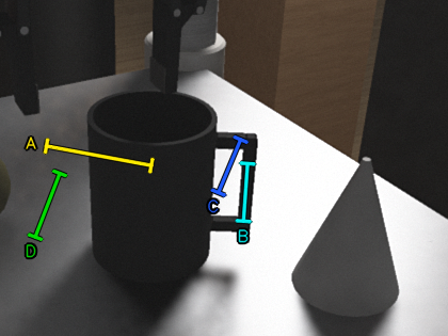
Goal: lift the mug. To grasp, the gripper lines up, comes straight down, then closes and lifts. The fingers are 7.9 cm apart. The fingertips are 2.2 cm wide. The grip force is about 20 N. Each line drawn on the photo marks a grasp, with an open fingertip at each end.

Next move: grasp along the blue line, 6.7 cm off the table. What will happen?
It's held firmly, and lifts cleanly.
